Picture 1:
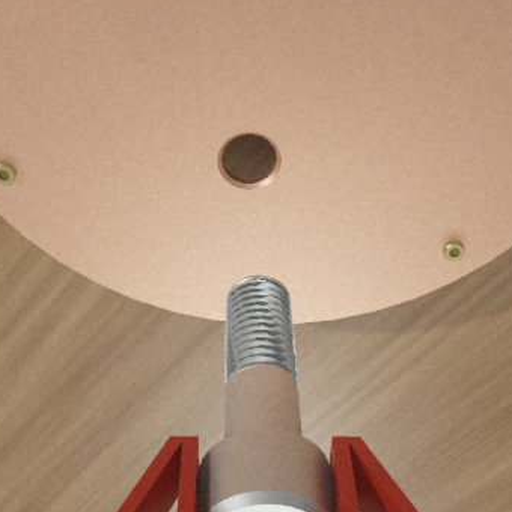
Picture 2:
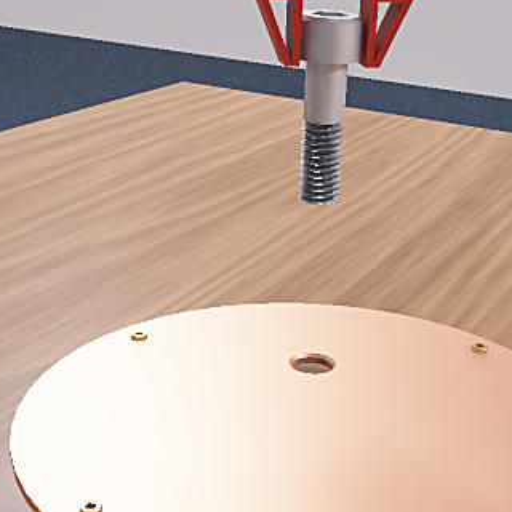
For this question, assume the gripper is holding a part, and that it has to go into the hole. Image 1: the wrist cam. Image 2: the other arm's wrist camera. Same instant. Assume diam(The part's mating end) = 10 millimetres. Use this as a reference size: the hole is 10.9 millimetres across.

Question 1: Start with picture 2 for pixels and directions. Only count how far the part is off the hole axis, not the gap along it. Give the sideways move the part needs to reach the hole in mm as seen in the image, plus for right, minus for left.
+1.0 mm
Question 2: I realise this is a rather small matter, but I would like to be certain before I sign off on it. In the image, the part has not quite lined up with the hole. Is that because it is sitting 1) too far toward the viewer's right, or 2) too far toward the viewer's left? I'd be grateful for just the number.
2
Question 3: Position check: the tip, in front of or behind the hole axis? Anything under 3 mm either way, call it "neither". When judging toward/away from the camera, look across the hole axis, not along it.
neither
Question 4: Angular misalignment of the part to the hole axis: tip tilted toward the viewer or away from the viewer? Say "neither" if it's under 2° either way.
neither
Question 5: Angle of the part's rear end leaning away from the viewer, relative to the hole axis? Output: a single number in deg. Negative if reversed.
0
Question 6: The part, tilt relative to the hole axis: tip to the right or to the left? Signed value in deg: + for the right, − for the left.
0
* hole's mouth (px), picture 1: (249, 161)
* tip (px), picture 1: (258, 299)
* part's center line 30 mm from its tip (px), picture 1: (263, 448)
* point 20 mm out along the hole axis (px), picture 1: (250, 214)
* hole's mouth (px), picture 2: (312, 363)
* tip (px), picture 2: (318, 200)
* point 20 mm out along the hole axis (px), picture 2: (316, 292)
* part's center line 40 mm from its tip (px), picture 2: (329, 31)
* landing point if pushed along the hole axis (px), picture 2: (308, 362)
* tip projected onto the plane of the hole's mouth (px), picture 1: (253, 162)
